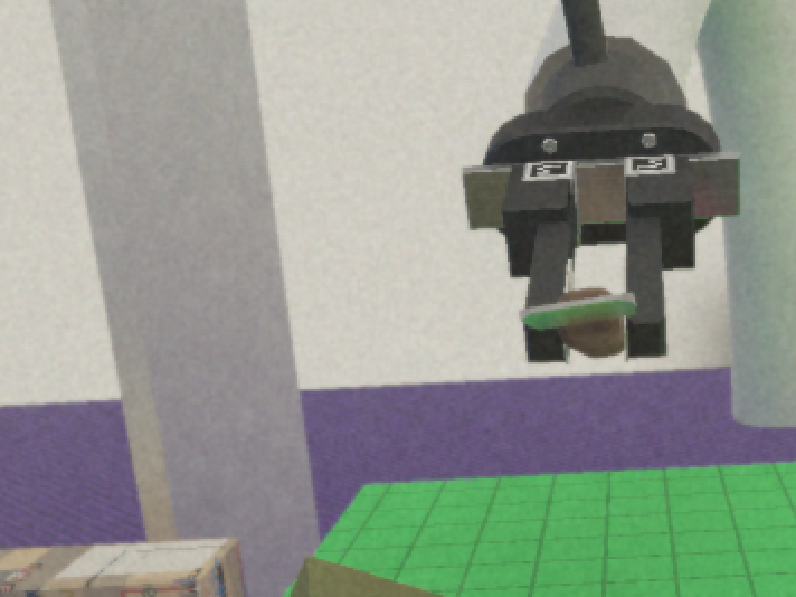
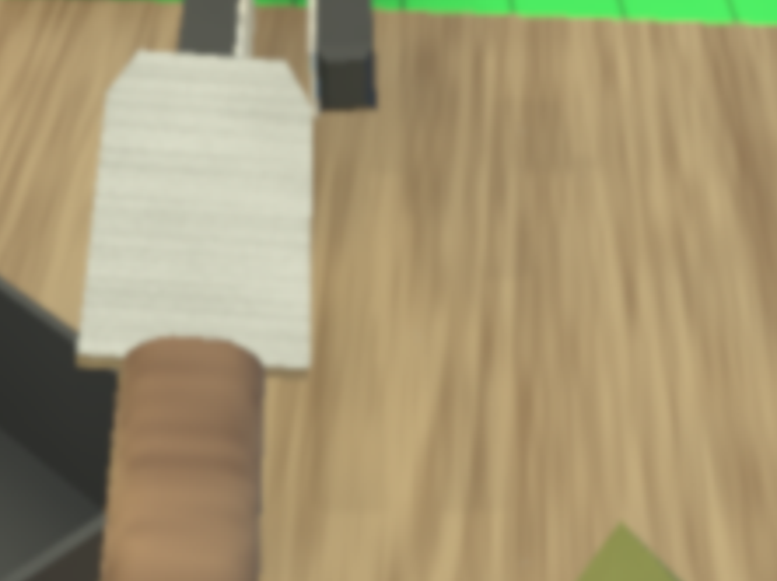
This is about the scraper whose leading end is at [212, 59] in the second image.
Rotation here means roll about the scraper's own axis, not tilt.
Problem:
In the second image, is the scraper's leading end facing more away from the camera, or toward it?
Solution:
Away
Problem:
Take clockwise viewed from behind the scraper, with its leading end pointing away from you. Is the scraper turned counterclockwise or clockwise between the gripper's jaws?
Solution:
Clockwise
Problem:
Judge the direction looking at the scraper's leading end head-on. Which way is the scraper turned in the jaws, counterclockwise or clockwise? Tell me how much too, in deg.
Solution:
Counterclockwise, 6°
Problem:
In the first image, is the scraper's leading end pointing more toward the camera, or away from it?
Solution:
Toward
